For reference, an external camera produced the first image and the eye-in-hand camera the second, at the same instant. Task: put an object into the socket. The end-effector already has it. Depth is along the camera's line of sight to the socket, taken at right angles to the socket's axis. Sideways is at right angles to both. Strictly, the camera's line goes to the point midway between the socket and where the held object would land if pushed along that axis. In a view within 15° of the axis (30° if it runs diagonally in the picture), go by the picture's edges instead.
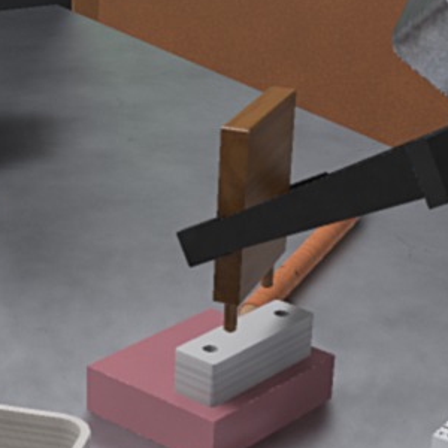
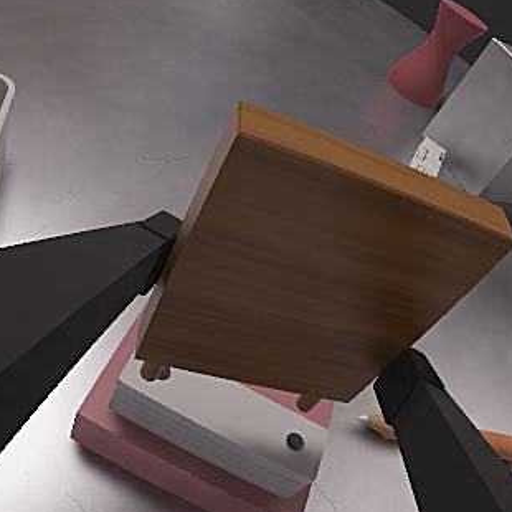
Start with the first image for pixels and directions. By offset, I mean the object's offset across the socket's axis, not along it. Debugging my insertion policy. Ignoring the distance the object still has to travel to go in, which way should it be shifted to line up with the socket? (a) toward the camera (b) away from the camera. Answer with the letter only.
b

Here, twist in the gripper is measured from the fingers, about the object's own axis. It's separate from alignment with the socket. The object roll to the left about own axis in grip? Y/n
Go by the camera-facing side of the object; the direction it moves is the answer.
No

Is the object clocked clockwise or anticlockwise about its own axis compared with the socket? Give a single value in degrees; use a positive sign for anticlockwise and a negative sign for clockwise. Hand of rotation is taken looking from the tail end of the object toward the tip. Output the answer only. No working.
+20

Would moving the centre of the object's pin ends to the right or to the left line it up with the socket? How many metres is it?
0.0003 m left

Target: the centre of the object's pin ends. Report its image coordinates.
x=248, y=307

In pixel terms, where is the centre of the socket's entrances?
x=246, y=330

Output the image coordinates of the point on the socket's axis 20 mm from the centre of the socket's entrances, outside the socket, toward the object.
x=249, y=273

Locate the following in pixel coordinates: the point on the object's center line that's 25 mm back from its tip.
x=253, y=233

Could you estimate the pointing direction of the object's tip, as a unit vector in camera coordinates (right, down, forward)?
[-0.01, 0.93, 0.37]

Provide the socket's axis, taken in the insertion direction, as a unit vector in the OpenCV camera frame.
[-0.01, 0.93, 0.37]

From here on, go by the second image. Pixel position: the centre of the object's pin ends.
x=228, y=391

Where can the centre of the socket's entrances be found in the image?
x=229, y=407

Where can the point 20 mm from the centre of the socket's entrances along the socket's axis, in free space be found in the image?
x=261, y=366

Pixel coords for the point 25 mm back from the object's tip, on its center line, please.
x=275, y=330

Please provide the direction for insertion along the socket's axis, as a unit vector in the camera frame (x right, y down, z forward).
[-0.43, 0.60, 0.68]

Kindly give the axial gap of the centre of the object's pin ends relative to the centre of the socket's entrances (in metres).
0.0098

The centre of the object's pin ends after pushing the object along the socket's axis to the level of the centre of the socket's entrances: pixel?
x=214, y=410

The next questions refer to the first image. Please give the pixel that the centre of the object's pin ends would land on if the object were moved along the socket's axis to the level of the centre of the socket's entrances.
x=247, y=335

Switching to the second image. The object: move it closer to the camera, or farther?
Farther

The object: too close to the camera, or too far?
Too close
